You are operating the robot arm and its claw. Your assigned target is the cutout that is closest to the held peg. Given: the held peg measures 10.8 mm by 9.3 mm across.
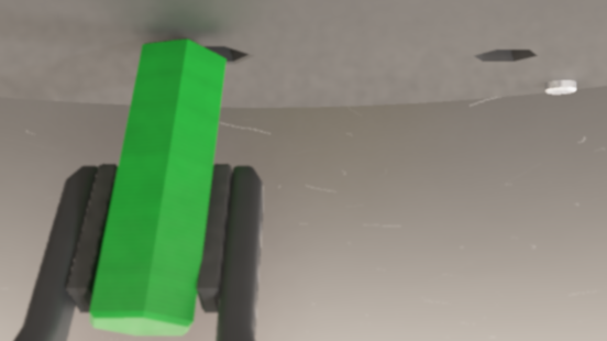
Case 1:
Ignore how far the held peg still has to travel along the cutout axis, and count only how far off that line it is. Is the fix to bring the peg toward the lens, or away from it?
Away from the lens, 6.1 mm.

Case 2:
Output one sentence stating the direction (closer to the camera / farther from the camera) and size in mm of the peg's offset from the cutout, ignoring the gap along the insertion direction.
The peg is 6.1 mm closer to the camera.

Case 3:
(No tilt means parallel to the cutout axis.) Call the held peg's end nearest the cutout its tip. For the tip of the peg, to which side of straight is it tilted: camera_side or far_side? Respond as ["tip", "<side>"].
["tip", "far_side"]

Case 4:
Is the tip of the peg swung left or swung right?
It's swung right.

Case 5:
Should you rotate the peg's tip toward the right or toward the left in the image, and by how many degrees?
Toward the left, 5.7°

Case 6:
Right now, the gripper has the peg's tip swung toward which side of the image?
Right

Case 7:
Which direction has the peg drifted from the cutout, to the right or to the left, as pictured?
It has drifted to the left.

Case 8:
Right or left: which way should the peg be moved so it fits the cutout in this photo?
right

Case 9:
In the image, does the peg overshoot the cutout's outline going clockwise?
No.
